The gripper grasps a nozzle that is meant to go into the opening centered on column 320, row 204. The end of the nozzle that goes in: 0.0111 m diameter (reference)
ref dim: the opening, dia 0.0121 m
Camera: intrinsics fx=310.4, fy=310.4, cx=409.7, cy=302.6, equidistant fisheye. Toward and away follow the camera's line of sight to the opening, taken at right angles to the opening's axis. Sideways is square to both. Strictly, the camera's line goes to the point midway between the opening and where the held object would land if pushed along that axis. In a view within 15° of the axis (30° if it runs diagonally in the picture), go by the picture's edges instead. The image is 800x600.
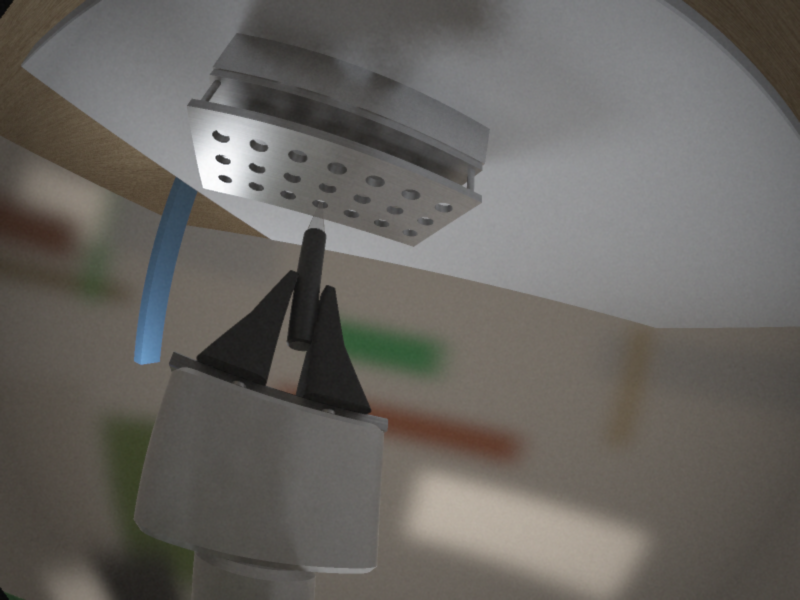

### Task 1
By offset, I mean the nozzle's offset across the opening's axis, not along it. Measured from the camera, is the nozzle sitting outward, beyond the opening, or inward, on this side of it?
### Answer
Inward
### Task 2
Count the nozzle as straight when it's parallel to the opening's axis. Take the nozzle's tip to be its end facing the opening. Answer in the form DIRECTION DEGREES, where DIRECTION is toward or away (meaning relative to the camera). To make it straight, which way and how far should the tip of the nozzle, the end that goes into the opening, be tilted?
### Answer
toward 20
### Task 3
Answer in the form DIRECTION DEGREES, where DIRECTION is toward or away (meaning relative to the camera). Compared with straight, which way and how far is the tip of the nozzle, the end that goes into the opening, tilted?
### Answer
away 20
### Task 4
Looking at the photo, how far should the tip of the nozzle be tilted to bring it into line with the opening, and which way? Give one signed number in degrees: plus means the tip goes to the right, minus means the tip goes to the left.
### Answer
3°
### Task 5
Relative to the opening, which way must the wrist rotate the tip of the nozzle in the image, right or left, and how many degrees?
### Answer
Right, 3 degrees
